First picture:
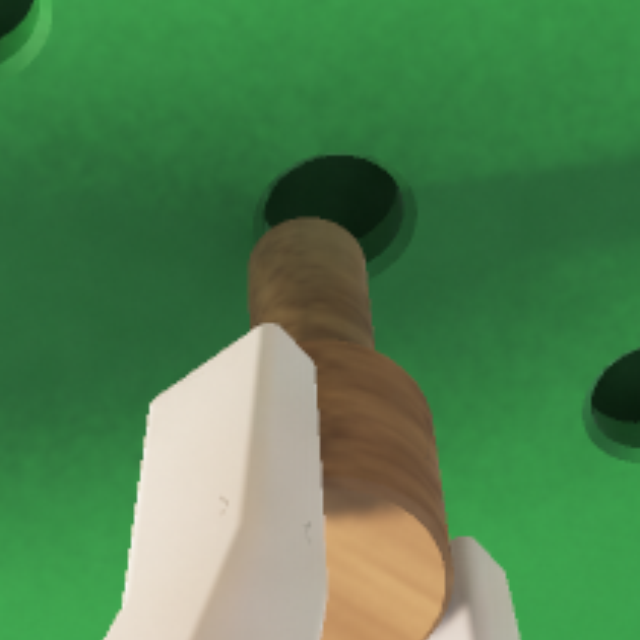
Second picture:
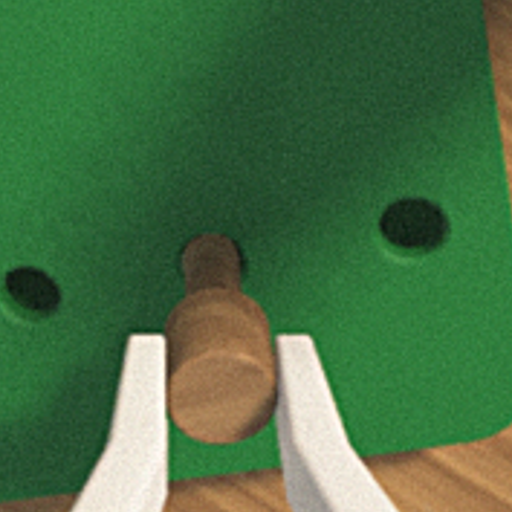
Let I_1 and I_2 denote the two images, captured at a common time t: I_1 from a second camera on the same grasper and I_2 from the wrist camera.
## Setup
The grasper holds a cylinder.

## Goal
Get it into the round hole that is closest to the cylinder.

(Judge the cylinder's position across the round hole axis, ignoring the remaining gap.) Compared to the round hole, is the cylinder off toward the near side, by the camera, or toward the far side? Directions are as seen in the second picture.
Toward the near side, 2.8 mm.

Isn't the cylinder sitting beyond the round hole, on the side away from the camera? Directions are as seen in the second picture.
No

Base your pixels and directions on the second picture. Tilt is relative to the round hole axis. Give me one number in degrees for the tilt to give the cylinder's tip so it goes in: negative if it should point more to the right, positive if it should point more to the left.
-8.5°

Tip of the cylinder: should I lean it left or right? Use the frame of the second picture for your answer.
Right.
